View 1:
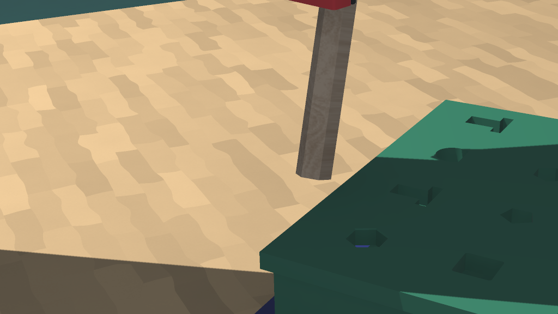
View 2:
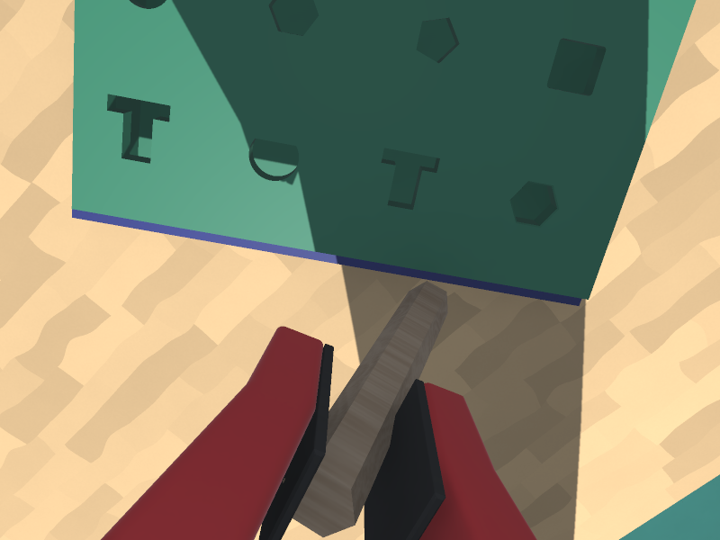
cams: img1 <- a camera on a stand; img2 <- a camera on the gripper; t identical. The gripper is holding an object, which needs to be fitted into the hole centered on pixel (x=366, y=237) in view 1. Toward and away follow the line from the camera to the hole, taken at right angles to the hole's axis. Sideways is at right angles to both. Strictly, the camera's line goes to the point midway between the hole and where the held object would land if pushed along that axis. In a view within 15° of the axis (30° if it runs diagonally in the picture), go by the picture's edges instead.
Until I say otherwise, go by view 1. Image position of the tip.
(313, 176)
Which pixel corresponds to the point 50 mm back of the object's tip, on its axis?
(334, 27)
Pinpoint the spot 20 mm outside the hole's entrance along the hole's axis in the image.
(367, 177)
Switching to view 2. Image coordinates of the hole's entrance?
(534, 204)
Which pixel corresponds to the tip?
(428, 301)
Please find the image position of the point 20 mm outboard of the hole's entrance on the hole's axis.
(558, 227)
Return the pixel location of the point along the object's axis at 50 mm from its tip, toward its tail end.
(380, 389)
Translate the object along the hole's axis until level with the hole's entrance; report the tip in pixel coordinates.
(426, 295)
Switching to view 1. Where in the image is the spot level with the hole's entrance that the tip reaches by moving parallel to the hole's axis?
(313, 187)
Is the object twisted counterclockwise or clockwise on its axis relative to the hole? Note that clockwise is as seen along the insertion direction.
Clockwise
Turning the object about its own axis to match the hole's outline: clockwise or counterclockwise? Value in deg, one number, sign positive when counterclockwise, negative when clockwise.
13
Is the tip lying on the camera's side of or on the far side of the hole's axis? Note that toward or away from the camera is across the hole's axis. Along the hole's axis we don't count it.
Far side
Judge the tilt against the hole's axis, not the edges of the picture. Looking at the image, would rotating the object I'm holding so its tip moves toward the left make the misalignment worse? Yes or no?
Yes
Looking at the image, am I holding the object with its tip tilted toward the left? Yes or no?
Yes
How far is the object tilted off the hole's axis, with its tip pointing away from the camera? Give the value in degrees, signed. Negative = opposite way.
-16
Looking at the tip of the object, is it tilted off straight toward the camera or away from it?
Toward
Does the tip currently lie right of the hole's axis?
No
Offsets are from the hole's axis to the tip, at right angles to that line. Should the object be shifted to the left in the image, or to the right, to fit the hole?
It should be shifted to the right.
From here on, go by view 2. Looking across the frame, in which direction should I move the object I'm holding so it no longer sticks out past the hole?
To the right.
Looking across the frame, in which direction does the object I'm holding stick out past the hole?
To the left.
